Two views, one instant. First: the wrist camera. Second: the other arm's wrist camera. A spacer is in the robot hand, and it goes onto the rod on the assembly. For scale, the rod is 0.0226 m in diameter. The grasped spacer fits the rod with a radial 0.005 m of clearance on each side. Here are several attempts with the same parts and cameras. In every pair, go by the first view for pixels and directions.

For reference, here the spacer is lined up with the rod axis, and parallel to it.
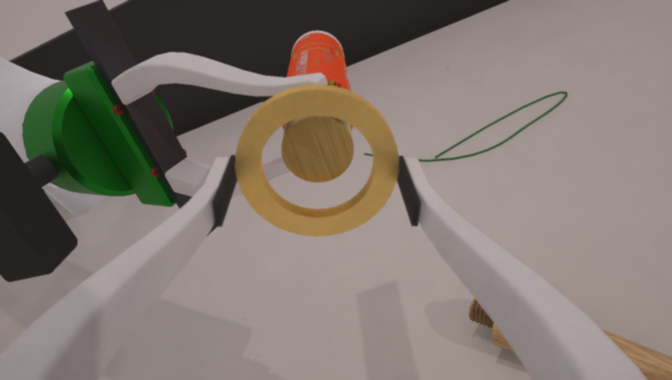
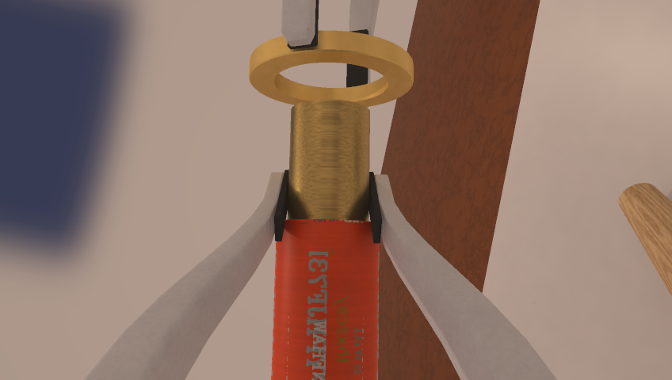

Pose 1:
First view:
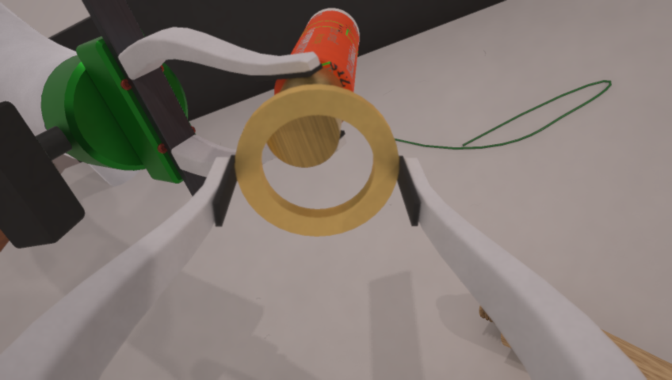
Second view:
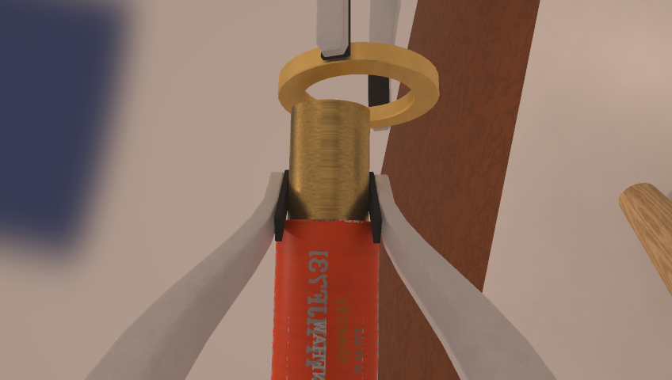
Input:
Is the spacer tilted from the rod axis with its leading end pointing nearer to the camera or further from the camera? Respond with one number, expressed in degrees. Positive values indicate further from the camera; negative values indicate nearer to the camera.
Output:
+4
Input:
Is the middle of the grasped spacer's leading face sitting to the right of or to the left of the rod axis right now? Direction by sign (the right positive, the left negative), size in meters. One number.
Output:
+0.0066
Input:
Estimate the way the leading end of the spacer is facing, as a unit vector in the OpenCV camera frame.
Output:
[-0.03, -0.49, 0.87]

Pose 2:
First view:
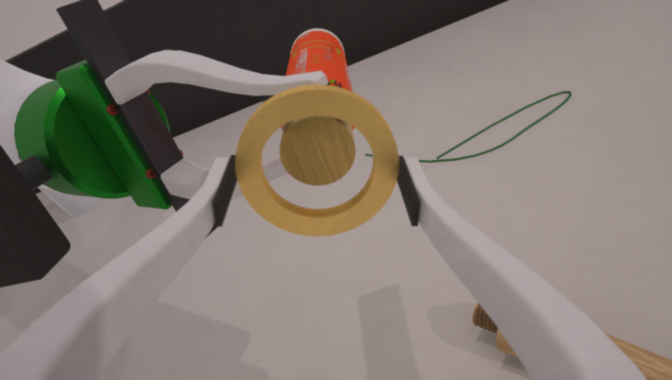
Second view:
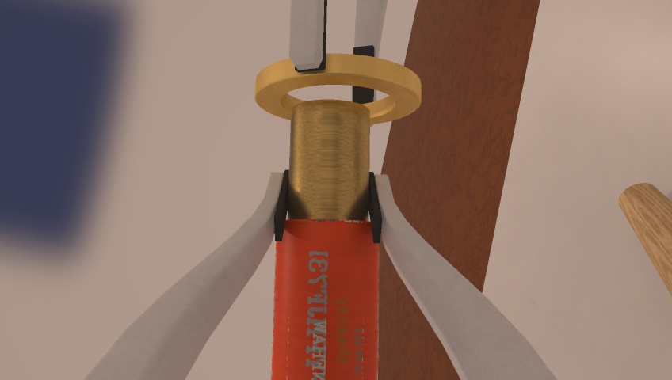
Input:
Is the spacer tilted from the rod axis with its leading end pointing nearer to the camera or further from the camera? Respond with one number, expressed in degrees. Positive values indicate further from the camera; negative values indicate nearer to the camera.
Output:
0
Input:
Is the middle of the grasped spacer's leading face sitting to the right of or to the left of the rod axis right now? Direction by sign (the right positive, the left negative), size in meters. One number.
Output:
0.0000
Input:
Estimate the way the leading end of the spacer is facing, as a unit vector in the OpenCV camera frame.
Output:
[-0.03, -0.49, 0.87]

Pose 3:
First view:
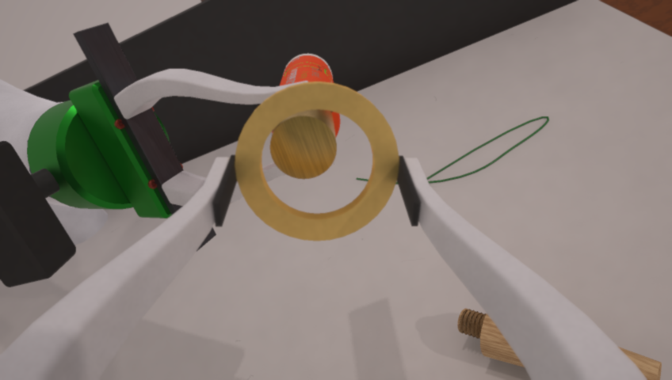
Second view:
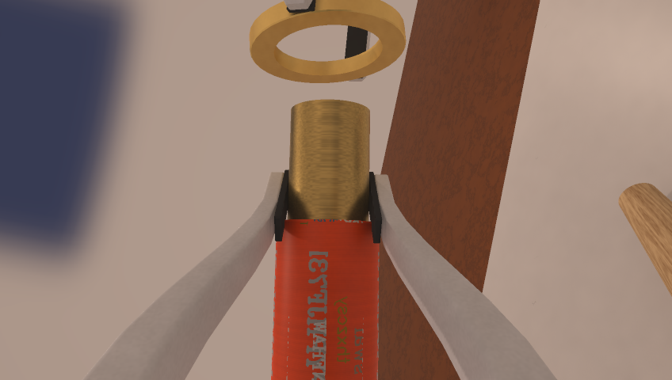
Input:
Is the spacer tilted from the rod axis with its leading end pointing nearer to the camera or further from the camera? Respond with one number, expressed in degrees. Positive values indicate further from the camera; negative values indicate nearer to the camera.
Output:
+5
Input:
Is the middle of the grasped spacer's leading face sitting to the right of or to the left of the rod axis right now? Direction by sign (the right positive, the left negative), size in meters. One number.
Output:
+0.0045
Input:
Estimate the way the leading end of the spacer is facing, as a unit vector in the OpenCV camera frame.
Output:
[-0.05, -0.33, 0.94]
